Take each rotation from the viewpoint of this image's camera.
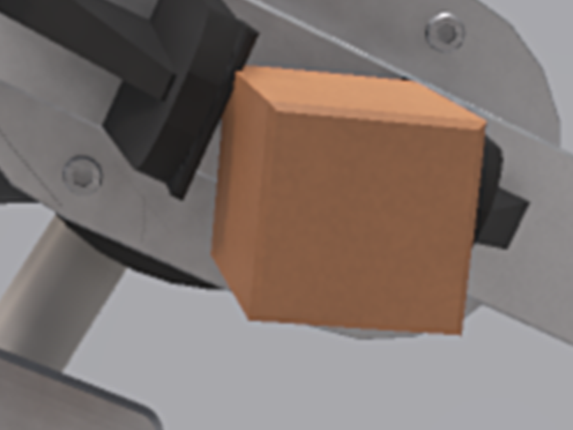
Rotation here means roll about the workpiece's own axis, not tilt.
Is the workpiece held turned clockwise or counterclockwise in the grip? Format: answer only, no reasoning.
Counterclockwise
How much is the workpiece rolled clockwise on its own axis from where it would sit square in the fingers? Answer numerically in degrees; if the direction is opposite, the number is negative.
-20
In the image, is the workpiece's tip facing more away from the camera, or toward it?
Toward
